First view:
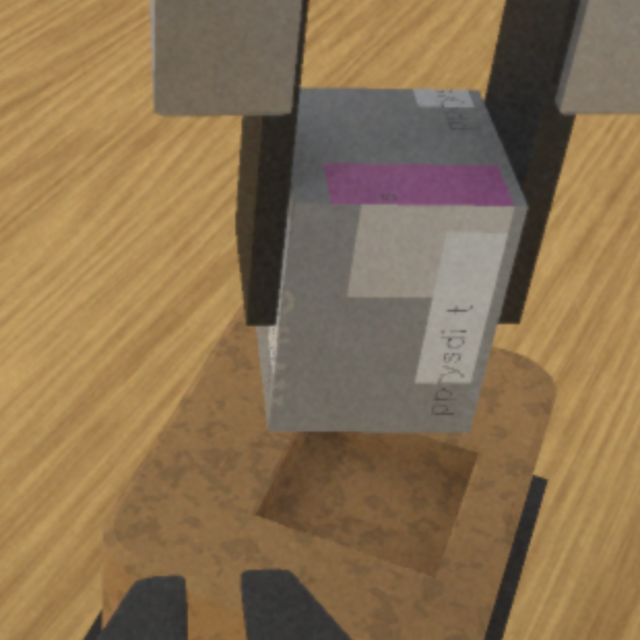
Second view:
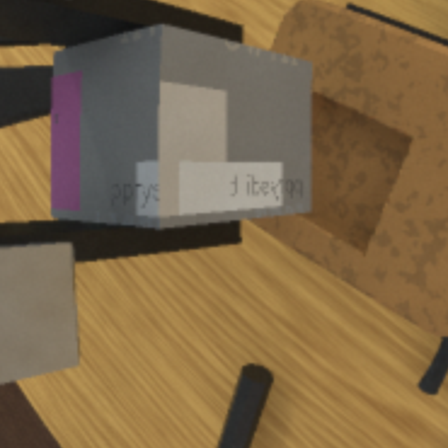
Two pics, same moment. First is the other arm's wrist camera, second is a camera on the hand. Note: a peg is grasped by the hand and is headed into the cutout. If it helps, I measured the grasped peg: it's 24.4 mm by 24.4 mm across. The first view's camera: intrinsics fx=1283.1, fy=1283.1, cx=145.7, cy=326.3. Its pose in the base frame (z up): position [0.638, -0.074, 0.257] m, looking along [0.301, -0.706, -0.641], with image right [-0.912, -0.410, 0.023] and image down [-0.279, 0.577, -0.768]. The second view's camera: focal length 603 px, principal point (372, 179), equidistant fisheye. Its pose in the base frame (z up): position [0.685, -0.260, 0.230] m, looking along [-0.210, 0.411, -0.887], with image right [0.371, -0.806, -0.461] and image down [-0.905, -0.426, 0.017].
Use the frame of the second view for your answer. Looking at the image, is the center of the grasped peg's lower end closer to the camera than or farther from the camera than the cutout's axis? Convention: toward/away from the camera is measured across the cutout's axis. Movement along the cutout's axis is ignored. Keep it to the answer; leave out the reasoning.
Farther
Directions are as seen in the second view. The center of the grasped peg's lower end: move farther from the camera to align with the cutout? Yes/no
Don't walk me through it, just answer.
No
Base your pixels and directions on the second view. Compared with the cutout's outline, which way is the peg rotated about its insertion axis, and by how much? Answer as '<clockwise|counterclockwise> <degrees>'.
counterclockwise 25
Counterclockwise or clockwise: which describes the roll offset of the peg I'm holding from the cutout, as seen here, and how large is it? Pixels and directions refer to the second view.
Counterclockwise, 25°.
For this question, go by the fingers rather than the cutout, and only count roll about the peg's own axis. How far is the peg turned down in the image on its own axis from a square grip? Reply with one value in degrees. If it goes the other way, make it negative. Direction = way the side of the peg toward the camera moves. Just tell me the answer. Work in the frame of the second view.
0
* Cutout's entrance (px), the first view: (370, 480)
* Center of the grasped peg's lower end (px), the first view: (355, 364)
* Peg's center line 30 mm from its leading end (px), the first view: (389, 166)
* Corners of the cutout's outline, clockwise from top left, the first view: (313, 399), (479, 450), (436, 574), (255, 512)
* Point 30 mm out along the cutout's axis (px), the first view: (402, 316)
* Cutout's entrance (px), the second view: (336, 170)
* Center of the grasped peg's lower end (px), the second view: (252, 138)
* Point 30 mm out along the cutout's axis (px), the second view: (241, 171)
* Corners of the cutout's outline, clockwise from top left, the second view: (311, 90), (412, 138), (363, 254), (270, 198)
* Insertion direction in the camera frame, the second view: [0.46, -0.02, 0.89]
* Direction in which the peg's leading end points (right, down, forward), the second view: [0.46, -0.02, 0.89]
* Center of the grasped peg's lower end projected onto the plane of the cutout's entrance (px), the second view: (326, 143)
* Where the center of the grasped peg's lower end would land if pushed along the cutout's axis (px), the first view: (333, 493)
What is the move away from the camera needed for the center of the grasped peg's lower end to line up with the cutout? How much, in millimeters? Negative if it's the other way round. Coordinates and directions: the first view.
+4
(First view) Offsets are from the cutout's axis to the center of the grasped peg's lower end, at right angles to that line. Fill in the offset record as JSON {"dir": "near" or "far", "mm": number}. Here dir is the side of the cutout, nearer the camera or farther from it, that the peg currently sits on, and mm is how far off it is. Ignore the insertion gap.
{"dir": "near", "mm": 4}
